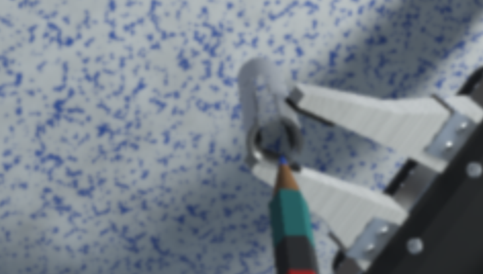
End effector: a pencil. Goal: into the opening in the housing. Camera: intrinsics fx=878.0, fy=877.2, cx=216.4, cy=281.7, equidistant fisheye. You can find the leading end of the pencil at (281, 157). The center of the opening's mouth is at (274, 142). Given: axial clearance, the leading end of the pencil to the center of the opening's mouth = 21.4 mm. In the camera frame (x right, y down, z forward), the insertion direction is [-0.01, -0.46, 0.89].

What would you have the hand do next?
Tilt the pencil's back end 3° right and 11° towards the camera, pivoting on its leading end. Shift the pencil 0.8 mm left and 3.2 mm away from the camera. Then guide it straight in.
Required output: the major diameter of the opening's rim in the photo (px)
41
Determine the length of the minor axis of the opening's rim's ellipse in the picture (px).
39
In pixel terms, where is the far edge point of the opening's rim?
(279, 161)
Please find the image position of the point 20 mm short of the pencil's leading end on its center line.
(288, 204)
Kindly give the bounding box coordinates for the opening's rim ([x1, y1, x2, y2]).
[254, 122, 295, 161]
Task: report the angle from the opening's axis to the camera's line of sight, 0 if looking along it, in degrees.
19
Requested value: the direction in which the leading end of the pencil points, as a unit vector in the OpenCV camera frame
[-0.01, -0.63, 0.77]
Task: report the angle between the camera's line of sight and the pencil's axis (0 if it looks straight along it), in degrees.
32
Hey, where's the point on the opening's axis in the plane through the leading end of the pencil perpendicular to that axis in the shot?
(281, 170)
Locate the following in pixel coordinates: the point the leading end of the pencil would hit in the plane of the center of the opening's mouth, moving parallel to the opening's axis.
(274, 130)
